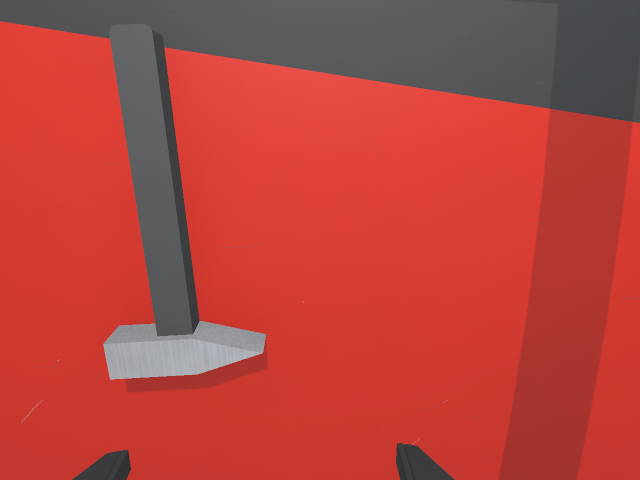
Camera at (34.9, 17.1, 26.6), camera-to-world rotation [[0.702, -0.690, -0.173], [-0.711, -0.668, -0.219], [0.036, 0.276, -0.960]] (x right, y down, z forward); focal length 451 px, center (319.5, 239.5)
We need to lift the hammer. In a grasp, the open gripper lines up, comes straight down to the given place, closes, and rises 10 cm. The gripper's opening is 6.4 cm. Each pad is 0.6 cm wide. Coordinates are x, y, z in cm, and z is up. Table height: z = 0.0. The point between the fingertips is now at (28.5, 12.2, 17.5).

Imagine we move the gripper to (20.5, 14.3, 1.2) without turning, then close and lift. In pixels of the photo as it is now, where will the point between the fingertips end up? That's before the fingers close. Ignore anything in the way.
(172, 319)

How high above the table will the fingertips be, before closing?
1.2 cm

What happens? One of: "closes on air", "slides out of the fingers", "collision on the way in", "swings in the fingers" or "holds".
holds

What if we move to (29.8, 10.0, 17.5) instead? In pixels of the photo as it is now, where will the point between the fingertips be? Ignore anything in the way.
(366, 472)

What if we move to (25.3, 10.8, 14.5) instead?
(239, 471)
